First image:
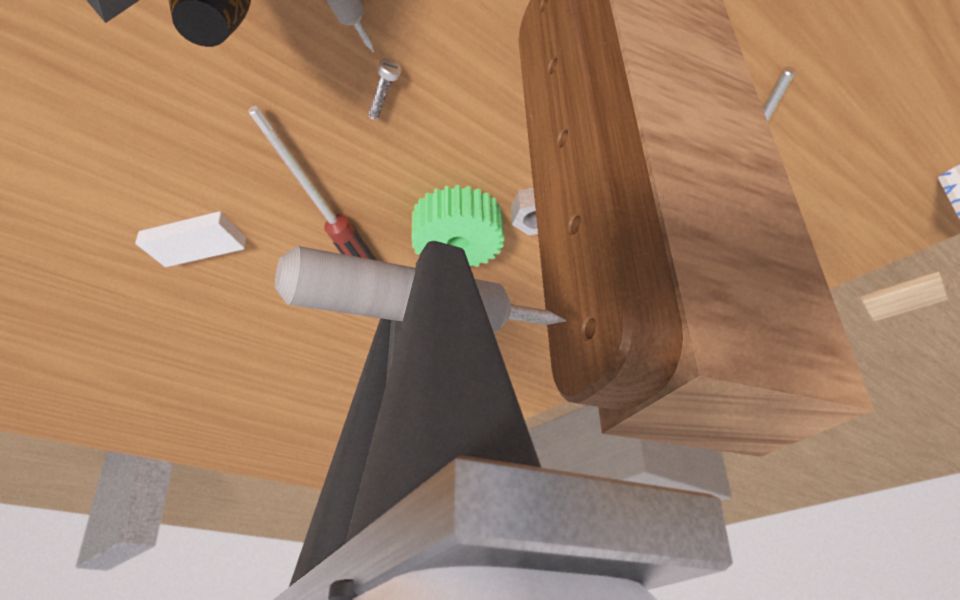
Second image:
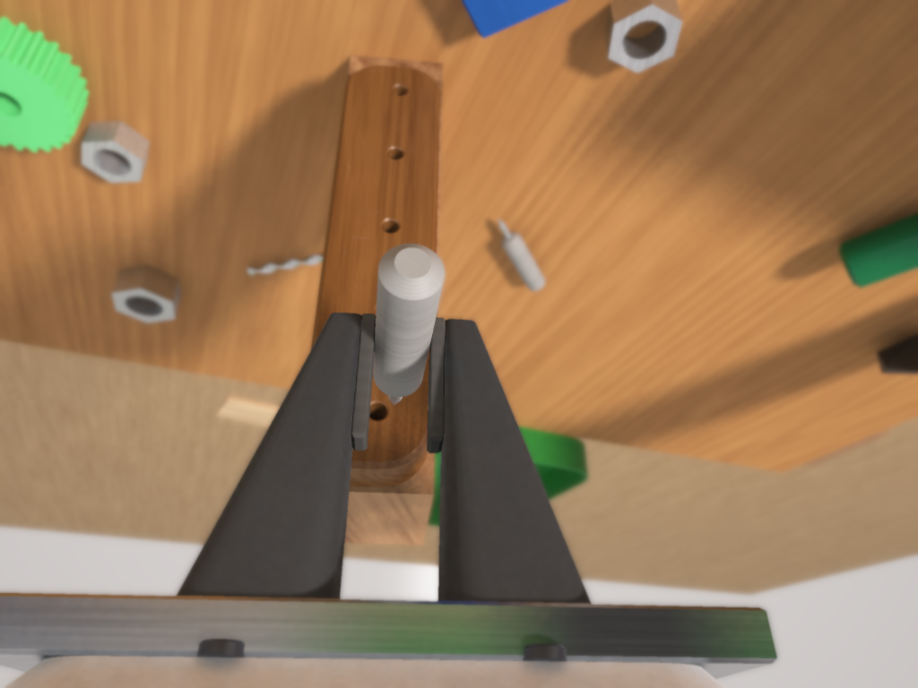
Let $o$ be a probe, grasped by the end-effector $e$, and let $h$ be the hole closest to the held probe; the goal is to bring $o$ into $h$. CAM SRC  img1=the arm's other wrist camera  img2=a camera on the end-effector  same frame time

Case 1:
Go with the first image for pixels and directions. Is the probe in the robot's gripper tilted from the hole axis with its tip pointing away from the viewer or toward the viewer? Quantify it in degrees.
4 degrees away
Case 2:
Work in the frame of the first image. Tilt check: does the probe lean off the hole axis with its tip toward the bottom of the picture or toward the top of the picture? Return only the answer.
up
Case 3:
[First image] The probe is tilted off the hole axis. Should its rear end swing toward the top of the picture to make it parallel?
yes
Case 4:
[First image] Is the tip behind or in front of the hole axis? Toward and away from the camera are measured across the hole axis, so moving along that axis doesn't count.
in front
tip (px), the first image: (565, 320)
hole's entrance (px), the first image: (588, 328)
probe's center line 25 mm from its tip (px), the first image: (436, 299)
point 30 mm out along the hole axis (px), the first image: (439, 296)
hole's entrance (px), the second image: (377, 410)
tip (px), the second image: (394, 403)
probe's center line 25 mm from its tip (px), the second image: (401, 347)
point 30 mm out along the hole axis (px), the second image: (376, 334)
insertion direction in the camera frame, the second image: [-0.10, 0.51, 0.86]
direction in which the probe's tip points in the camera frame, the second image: [-0.13, 0.44, 0.89]
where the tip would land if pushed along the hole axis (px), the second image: (393, 419)
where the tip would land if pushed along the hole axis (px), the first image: (600, 328)
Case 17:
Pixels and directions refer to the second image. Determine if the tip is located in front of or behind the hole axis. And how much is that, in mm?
1.9 mm in front
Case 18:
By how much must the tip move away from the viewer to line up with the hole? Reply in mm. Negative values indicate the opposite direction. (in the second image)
1.9
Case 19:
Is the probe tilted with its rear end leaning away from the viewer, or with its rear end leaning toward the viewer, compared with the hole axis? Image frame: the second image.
toward
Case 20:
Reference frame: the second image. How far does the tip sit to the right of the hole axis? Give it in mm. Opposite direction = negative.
3.3
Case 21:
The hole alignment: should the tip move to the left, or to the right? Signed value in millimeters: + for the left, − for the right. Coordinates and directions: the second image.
3.3
